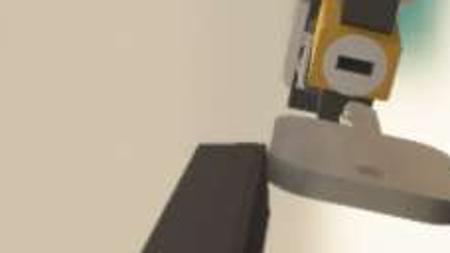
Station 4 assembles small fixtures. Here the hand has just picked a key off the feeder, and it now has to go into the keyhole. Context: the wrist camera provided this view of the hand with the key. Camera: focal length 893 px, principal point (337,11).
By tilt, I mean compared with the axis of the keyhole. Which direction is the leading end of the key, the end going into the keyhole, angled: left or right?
left
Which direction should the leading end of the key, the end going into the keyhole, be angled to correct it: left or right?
right
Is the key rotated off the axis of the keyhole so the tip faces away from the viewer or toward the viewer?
Away
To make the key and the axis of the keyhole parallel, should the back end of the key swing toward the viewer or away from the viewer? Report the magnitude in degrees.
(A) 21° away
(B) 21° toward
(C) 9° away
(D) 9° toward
C
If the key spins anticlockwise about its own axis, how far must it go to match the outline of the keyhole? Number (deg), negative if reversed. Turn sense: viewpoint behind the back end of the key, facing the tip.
0
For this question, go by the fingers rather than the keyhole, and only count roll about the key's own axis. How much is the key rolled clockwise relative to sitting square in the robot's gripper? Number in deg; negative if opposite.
14
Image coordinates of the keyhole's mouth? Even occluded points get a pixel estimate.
(355,65)
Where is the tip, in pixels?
(354,108)
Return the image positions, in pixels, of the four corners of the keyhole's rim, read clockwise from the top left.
(338,54), (374,62), (371,76), (335,68)
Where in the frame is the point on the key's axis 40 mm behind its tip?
(367,182)
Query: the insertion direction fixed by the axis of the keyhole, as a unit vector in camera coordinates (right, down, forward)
[0.02, -0.29, 0.96]
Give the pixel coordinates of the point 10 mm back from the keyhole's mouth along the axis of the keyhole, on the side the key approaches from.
(355,84)
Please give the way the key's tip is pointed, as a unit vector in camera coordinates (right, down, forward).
[-0.02, -0.13, 0.99]
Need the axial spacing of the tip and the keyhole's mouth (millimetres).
21 mm
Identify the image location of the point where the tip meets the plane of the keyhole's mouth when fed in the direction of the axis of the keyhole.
(354,66)
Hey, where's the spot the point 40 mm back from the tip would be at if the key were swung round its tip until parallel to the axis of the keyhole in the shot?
(356,230)
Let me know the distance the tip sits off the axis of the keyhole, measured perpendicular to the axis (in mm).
0 mm
